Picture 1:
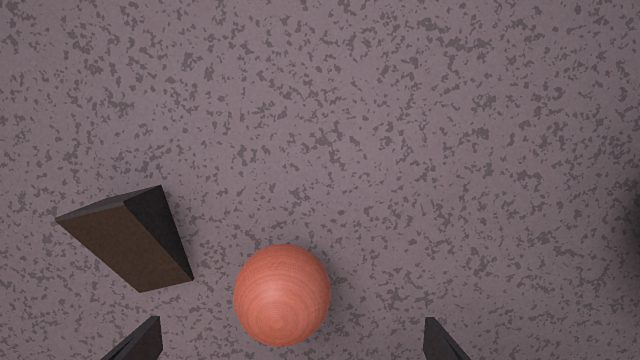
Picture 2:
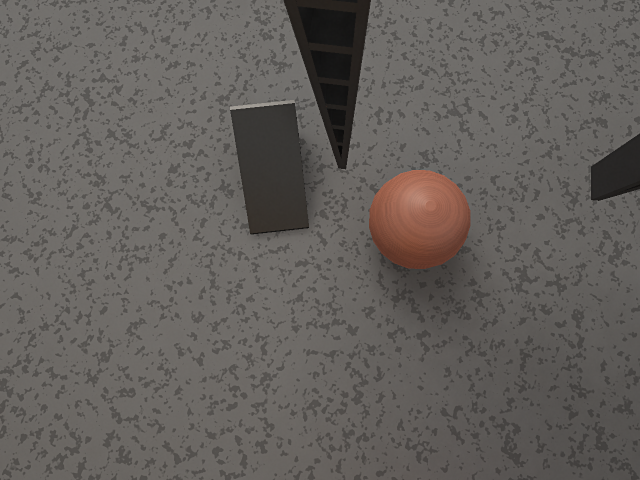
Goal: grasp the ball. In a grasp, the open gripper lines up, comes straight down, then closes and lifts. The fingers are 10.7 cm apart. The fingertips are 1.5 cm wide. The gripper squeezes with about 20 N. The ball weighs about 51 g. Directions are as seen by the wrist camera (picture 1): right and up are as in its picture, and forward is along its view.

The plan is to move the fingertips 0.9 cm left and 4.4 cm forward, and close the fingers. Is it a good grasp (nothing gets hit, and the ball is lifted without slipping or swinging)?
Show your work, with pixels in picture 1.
Open fingertips: (185, 293) and (381, 294)
Their height above the table: 3.4 cm
Way in: clear.
The fingers overlap it by 2.1 cm from their tips.
Width at the pads: 5.2 cm
Once gripped, the pads press on it about 10° from head-on.
Weight: about 51 g
Center of mass: (283, 292), 0.3 cm horizontally from the middle of where it's gripped
The pads can hold that.
Answer: Yes.

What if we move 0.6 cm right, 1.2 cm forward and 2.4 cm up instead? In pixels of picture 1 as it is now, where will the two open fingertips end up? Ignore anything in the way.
(187, 265) and (428, 266)

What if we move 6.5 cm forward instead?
(214, 281) and (389, 282)

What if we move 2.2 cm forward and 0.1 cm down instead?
(184, 312) and (408, 313)

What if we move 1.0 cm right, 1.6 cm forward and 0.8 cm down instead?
(201, 332) and (435, 333)
